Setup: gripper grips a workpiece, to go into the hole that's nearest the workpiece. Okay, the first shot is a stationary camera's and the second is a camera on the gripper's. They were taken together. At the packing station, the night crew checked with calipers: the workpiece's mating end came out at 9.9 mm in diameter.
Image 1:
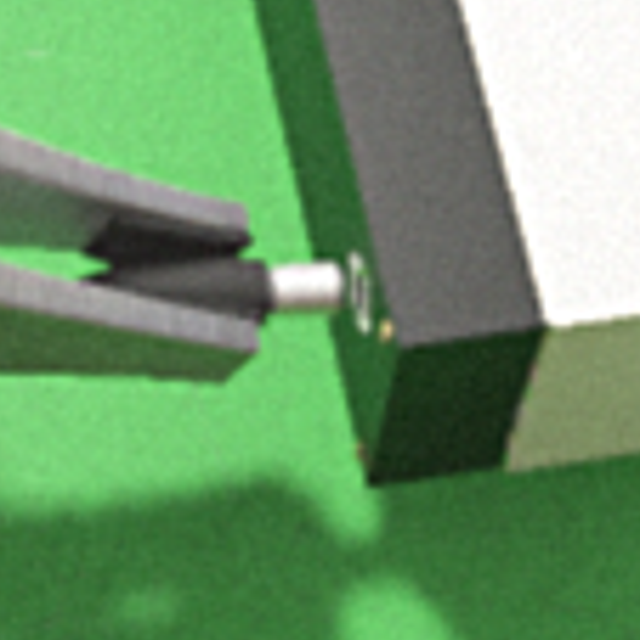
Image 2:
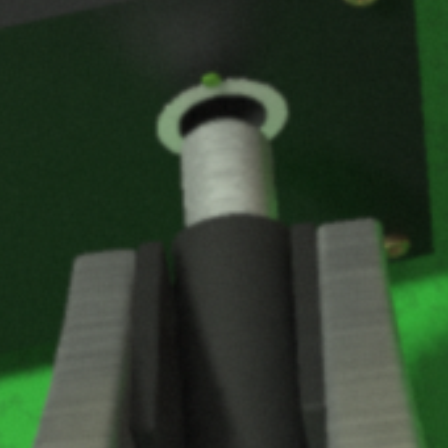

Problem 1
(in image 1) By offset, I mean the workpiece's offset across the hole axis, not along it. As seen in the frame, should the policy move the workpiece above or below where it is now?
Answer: Below
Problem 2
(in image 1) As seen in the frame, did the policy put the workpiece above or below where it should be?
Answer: Above
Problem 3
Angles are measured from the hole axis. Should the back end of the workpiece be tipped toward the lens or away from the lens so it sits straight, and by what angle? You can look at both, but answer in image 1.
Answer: Toward the lens, 2°
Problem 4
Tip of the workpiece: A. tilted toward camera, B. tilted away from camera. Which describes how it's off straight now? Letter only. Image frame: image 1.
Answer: A
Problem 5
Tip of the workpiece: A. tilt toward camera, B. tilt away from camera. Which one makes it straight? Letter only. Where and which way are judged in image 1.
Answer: B
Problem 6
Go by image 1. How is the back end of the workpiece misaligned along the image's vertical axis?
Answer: Tilted up
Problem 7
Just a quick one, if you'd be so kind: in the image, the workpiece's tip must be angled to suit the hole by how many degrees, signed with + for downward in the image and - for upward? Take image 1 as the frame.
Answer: -6°
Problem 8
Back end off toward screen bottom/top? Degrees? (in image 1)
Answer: Toward screen top, 6°
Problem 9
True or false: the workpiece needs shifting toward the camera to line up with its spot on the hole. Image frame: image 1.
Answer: False
